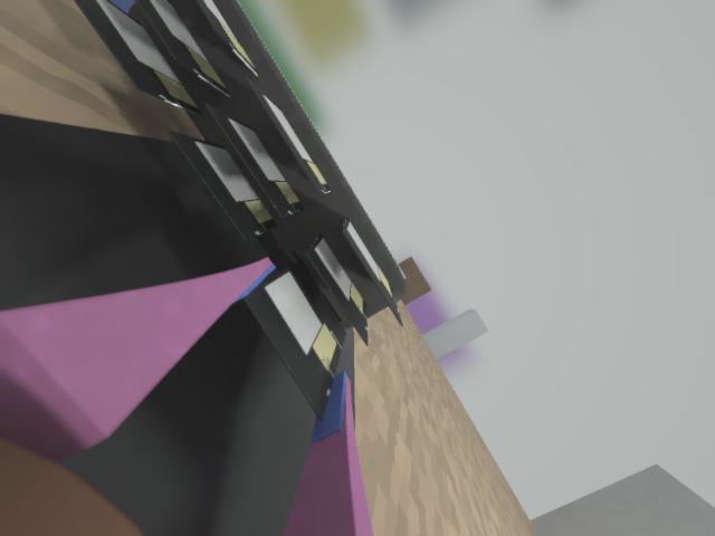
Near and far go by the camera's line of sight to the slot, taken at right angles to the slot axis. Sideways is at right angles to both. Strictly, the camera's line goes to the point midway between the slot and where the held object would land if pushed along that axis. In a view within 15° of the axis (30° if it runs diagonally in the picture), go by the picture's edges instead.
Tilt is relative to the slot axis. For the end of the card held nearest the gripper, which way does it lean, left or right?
left
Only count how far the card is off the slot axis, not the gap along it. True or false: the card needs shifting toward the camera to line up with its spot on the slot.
True
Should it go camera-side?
Yes.
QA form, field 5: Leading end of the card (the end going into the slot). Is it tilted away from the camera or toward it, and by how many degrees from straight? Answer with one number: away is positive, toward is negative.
4°
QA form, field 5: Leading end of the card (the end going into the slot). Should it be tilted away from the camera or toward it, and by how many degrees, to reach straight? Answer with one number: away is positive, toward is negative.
-4°
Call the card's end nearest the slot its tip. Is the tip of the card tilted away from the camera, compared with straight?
Yes
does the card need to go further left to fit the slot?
yes
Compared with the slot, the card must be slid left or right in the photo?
Left
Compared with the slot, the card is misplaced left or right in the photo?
Right
